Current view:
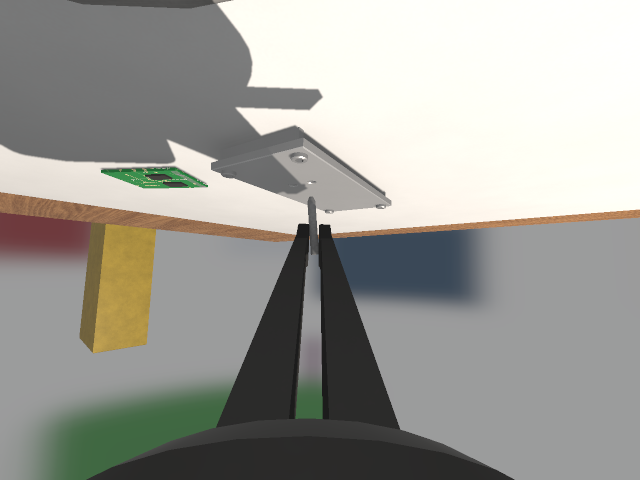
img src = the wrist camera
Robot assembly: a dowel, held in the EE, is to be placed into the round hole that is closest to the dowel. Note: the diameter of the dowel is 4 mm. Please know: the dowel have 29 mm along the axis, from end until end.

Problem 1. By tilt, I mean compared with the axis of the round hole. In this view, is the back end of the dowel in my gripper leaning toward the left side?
No
